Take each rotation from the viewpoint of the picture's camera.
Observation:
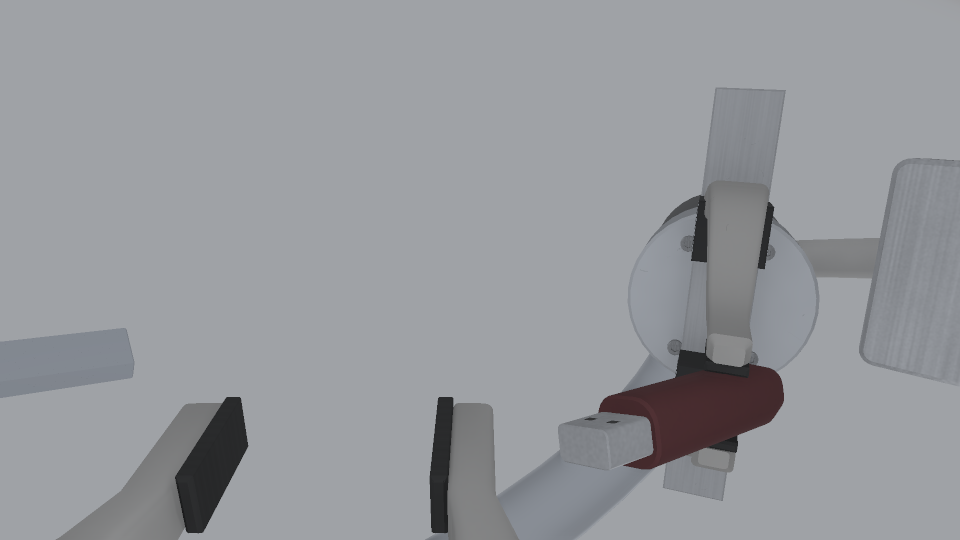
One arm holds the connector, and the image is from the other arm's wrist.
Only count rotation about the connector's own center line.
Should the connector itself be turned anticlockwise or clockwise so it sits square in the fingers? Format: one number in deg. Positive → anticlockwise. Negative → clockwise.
-17
